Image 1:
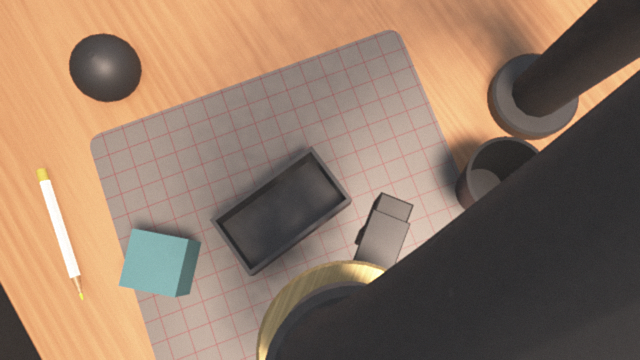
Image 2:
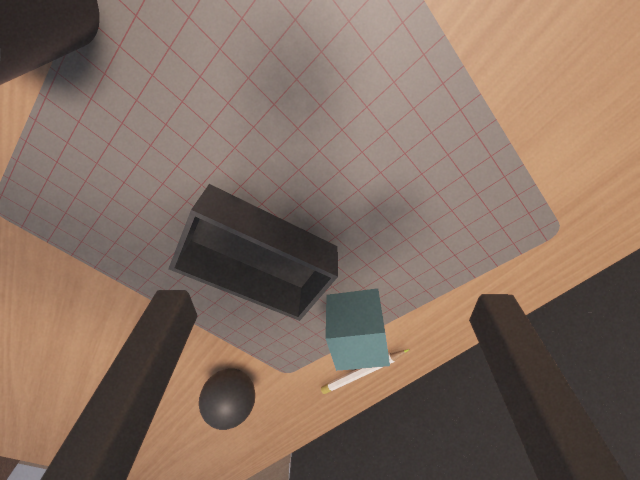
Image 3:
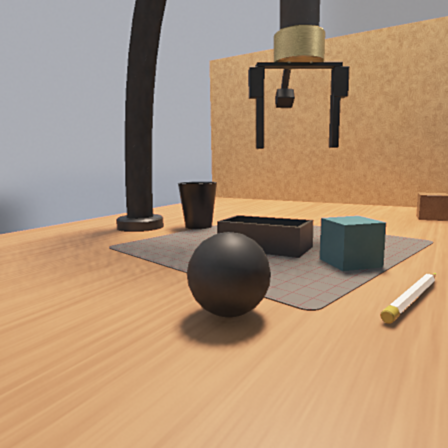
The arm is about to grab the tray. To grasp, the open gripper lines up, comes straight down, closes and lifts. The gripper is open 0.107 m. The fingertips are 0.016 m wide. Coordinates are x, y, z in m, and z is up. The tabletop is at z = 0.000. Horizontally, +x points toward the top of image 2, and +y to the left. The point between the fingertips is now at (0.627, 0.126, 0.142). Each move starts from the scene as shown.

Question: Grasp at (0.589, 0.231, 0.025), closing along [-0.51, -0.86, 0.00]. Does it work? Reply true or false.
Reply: true

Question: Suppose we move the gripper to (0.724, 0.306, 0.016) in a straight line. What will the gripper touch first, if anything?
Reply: The cup

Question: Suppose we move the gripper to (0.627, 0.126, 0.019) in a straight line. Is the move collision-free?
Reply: Yes.
